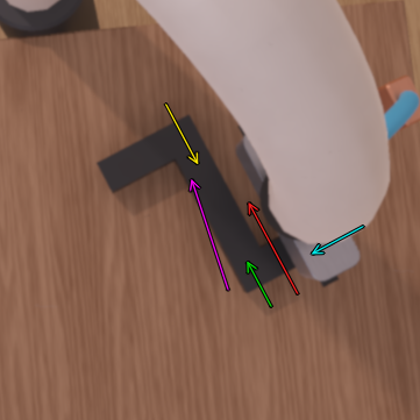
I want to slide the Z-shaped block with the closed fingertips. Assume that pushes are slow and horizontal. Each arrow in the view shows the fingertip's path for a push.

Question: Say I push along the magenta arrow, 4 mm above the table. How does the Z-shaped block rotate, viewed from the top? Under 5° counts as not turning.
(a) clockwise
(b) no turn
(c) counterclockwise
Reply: b
